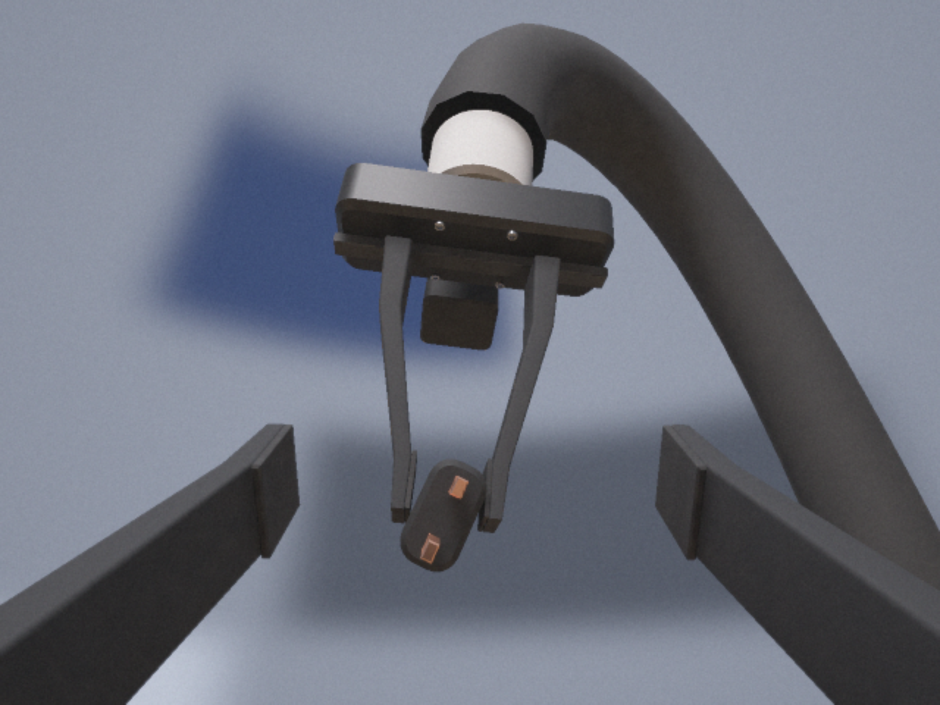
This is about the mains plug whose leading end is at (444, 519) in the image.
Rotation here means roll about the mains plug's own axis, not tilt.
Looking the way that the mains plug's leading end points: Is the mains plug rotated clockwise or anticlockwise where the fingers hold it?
Anticlockwise
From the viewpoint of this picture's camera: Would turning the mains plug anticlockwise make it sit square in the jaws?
Yes
